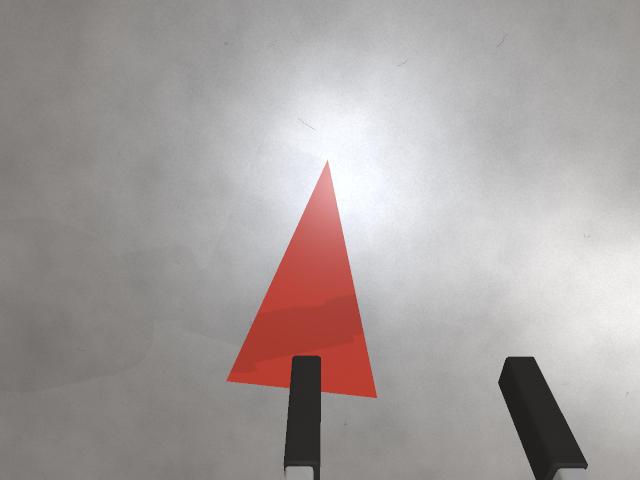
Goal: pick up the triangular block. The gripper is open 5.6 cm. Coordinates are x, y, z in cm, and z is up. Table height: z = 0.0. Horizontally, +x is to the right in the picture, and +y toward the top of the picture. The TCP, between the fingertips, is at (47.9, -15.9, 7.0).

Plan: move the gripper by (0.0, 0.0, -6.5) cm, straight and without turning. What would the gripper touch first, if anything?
The triangular block
